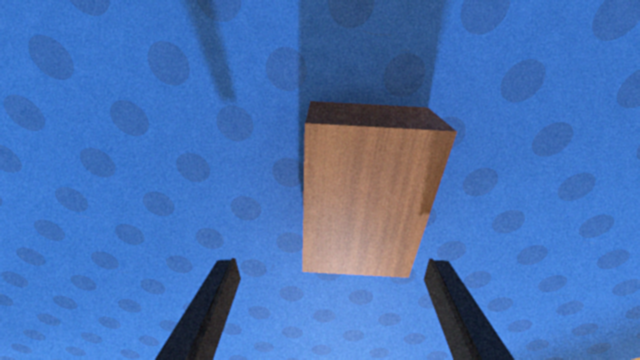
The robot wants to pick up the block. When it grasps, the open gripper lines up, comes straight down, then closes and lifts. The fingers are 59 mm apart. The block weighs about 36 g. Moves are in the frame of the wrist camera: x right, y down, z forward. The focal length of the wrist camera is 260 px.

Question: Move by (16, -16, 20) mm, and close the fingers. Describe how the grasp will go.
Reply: It's held firmly, and lifts cleanly.

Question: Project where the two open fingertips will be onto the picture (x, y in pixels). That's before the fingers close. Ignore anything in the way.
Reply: (294, 209) and (446, 209)

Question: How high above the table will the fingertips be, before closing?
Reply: 11 mm
